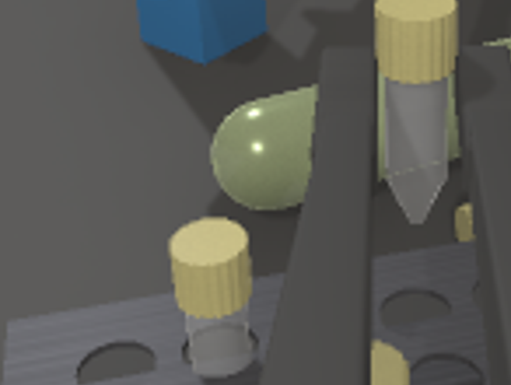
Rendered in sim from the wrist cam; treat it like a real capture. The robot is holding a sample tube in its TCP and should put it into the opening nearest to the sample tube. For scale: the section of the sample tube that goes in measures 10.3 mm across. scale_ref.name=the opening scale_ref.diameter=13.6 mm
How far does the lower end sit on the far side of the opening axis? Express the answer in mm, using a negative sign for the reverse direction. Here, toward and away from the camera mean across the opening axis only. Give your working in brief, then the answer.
Lower end at (415, 219), opening at (415, 312)
Gap along the axis ≈ 20.3 mm
Pushed straight in, it lands at (415, 309)
Its miss has a component of 2.9 px away from the camera
Scale that way ≈ 3.68 px/mm
Offset = 2.9 / 3.68 = 0.8 mm
=> +0.8

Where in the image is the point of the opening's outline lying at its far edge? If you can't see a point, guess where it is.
(415, 287)

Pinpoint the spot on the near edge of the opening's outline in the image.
(415, 338)

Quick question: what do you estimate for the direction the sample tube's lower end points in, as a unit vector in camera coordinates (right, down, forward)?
[0.01, 0.89, 0.45]

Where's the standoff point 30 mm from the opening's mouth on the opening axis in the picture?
(415, 175)

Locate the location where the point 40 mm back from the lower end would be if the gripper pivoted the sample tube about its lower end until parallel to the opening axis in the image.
(415, 14)

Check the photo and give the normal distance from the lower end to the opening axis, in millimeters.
0.8 mm
